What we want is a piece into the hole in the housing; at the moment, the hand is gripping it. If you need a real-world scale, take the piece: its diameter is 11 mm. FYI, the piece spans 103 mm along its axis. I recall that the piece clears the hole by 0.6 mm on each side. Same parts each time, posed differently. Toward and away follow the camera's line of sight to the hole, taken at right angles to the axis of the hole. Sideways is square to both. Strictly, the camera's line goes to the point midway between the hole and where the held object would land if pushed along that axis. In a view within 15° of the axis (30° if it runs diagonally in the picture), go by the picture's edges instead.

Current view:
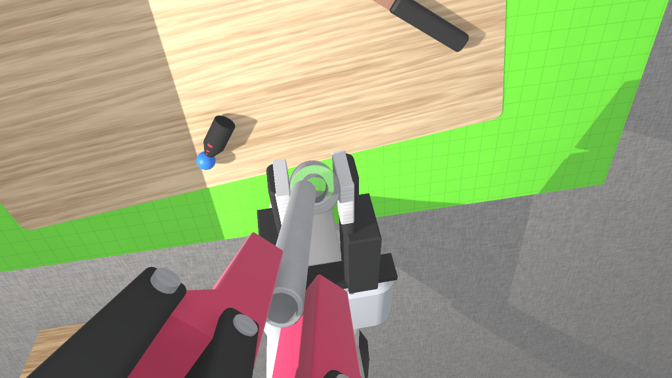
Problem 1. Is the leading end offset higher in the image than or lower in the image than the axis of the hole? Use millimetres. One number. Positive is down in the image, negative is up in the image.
0
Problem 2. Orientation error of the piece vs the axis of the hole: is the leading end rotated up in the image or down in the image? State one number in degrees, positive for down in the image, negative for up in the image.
-7
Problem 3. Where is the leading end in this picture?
(304, 191)
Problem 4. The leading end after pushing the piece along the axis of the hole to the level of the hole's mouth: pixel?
(303, 190)

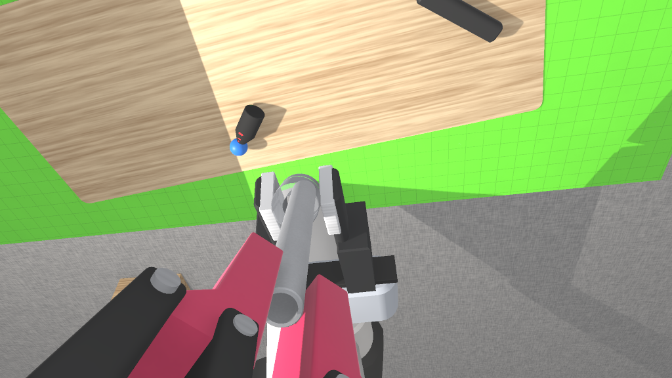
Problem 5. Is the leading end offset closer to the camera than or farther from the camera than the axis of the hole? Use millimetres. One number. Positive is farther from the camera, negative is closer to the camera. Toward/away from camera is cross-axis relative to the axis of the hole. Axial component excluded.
-12
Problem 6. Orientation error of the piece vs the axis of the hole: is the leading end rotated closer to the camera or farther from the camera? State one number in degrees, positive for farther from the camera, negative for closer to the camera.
0
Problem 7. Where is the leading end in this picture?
(304, 191)
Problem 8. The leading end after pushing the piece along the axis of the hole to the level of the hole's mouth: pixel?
(306, 186)

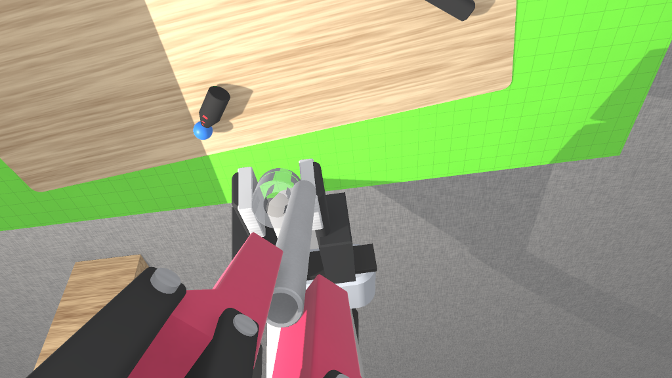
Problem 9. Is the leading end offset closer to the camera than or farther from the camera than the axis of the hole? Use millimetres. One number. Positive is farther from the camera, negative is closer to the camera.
-8
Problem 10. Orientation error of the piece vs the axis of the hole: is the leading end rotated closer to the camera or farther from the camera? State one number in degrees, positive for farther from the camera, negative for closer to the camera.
1
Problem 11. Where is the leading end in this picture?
(304, 191)
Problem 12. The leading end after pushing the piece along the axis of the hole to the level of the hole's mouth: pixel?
(304, 191)

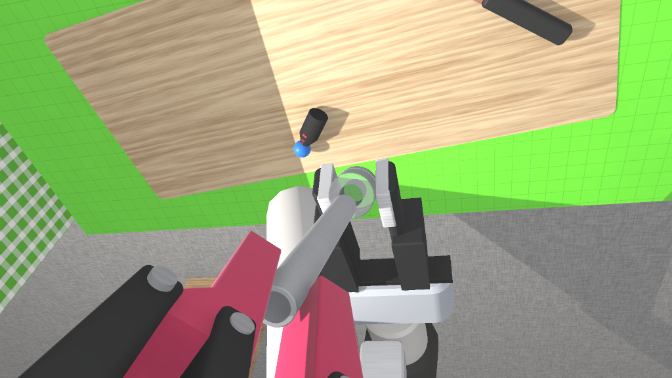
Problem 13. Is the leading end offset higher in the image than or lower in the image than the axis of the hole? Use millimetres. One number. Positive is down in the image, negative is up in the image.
0
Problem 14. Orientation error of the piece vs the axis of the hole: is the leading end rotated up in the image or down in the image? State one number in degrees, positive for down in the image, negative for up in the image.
0
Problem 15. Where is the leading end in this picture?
(344, 206)
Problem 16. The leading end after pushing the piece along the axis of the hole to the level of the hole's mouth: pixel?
(352, 195)

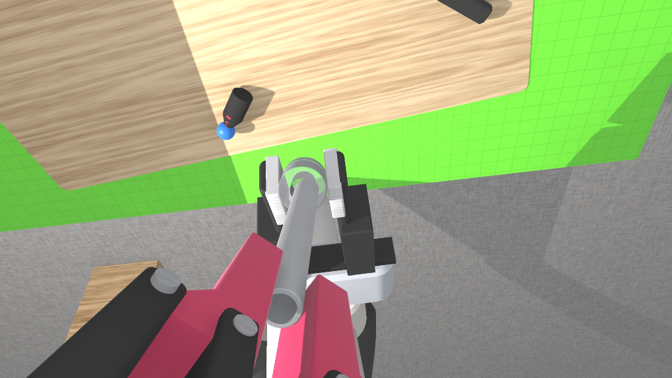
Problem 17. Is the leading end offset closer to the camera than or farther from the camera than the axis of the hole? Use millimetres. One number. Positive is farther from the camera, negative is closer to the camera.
-4
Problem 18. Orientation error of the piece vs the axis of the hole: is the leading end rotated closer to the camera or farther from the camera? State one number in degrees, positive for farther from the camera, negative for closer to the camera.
-1
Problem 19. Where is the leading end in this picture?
(306, 189)
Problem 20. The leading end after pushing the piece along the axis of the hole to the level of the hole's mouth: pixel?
(308, 183)

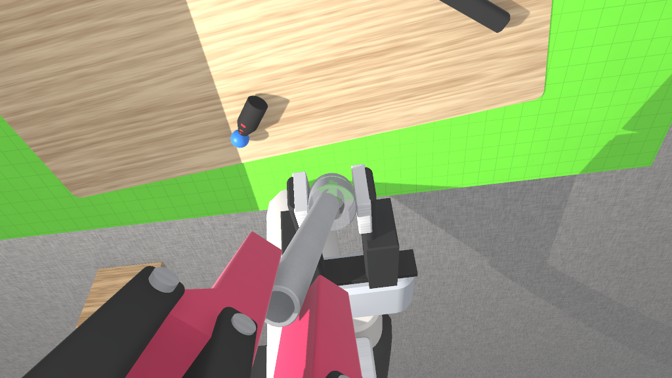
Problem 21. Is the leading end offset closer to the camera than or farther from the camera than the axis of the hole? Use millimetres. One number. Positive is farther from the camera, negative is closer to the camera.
-4
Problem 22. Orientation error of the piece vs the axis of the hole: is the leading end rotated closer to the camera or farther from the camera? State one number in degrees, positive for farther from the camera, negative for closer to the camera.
3
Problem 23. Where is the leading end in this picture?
(327, 204)
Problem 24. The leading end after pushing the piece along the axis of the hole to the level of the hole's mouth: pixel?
(327, 199)

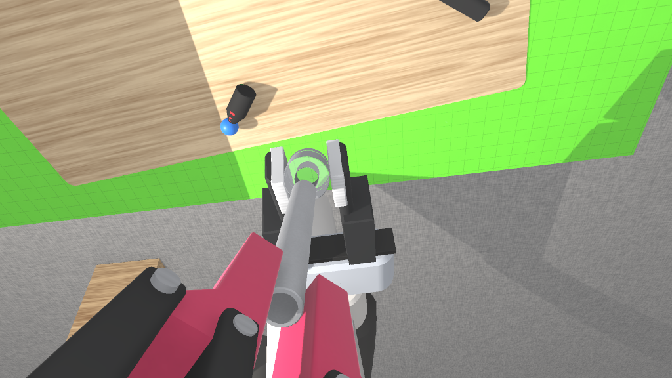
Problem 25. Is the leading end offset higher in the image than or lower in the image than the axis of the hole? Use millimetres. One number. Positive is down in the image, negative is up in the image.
0
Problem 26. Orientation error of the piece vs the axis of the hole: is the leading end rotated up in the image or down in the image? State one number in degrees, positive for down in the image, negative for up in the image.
0
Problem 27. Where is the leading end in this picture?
(304, 191)
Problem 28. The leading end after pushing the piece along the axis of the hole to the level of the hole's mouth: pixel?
(306, 179)

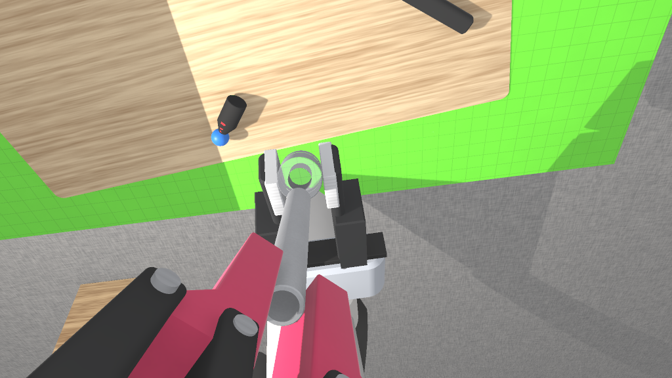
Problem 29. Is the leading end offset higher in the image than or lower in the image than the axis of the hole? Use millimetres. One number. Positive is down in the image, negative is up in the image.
3
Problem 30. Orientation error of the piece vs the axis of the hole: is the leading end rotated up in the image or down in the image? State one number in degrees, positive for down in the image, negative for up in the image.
0
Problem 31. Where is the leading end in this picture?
(298, 199)
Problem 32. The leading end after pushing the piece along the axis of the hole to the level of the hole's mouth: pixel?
(300, 185)
